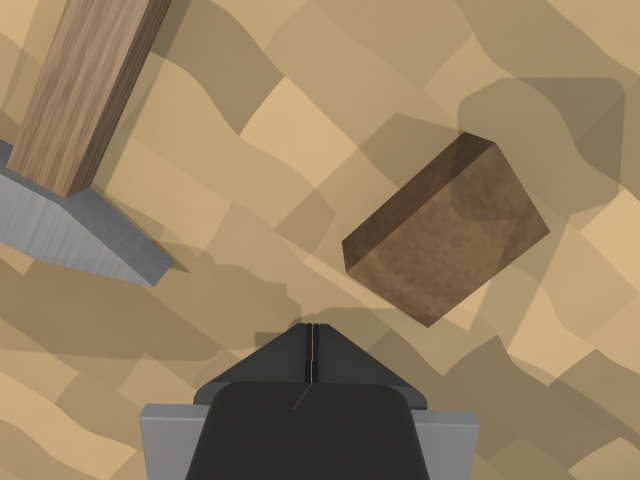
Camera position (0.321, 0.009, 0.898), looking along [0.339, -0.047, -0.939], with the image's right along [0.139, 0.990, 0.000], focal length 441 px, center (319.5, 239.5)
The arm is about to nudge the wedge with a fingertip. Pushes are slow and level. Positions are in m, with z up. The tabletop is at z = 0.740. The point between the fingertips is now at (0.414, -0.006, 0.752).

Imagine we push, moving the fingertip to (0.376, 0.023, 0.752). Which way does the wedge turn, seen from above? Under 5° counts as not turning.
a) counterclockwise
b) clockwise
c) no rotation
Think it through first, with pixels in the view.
The push goes from (312, 340) to (378, 239).
In the view, it goes mostly up.
The center of mass is at (439, 231).
The push's line passes left of the center of mass.
Pushing up, left of the center of mass, turns it clockwise.
Answer: b

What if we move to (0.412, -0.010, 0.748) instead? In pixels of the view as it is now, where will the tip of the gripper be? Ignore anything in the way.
(302, 331)

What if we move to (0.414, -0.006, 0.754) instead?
(312, 344)

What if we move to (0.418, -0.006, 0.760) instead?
(313, 363)

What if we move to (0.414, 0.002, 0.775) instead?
(335, 376)
